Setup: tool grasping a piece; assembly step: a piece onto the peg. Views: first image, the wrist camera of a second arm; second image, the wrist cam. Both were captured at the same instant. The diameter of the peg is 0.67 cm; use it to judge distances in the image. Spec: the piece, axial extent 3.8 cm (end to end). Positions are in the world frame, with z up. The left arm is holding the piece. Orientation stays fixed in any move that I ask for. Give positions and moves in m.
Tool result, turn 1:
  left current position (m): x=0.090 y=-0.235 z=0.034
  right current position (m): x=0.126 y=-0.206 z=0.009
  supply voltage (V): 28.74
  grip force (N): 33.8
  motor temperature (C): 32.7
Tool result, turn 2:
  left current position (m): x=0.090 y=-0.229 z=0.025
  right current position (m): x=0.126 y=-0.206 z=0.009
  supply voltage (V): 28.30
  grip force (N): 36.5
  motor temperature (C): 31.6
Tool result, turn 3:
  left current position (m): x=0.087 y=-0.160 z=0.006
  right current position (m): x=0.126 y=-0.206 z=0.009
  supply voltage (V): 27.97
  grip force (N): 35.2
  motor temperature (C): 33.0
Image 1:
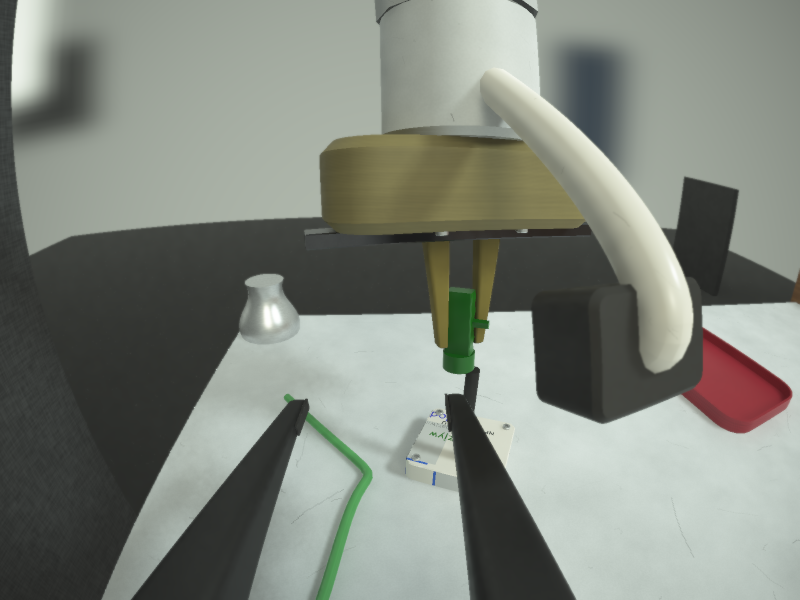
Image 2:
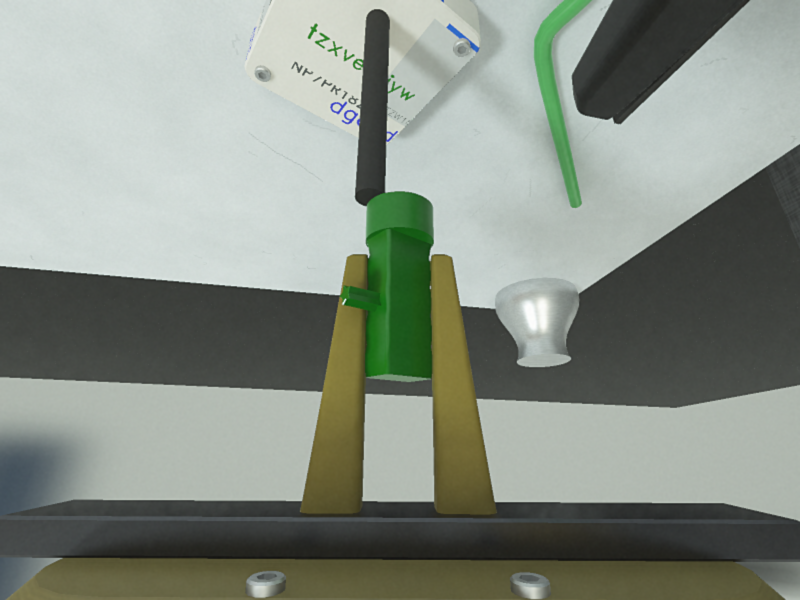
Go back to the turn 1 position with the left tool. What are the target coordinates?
x=0.090 y=-0.235 z=0.034
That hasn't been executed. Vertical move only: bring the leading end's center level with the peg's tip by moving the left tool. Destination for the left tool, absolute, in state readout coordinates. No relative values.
x=0.087 y=-0.160 z=0.005
